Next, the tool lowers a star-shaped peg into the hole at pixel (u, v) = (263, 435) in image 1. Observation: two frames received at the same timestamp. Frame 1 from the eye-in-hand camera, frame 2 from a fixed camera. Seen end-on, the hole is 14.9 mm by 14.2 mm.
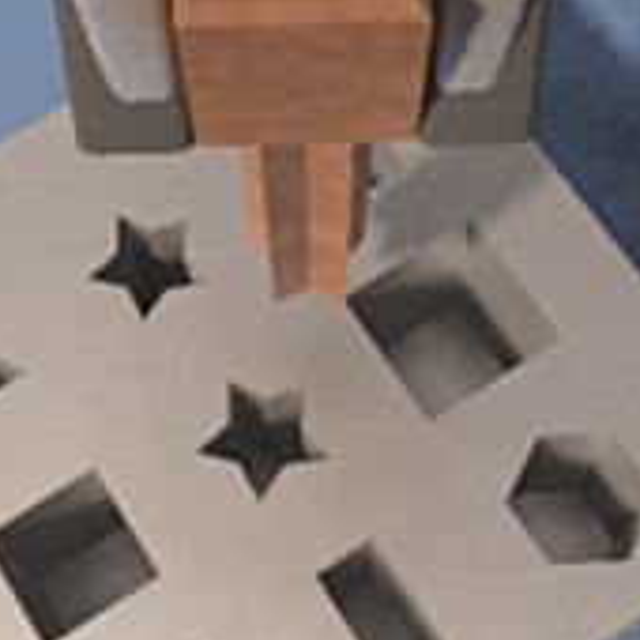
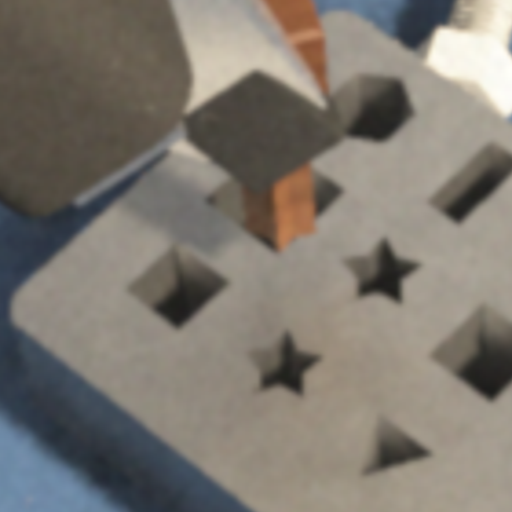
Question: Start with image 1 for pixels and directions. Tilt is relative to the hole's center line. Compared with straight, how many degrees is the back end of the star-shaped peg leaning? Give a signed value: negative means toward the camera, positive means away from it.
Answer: -2°
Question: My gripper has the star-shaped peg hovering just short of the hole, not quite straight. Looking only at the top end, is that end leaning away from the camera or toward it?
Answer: Toward the camera.
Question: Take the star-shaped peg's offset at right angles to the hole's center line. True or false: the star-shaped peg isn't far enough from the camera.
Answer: False
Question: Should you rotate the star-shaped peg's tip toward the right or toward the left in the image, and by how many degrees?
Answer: Toward the right, 2°
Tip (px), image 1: [308, 256]
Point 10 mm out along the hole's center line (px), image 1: [256, 407]
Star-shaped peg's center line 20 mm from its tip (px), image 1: [306, 169]
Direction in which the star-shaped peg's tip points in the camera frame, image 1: [0.02, 0.26, 0.96]
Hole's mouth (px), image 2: [380, 272]
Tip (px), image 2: [281, 224]
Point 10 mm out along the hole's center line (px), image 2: [377, 240]
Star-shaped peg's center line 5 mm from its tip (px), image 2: [280, 206]
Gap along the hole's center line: 13.5 mm
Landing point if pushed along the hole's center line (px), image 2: [287, 268]
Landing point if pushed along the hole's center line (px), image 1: [313, 305]
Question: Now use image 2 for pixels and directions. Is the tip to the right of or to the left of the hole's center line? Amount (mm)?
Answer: 16.1 mm left
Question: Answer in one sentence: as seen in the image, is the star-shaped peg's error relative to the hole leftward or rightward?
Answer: Its error is leftward.
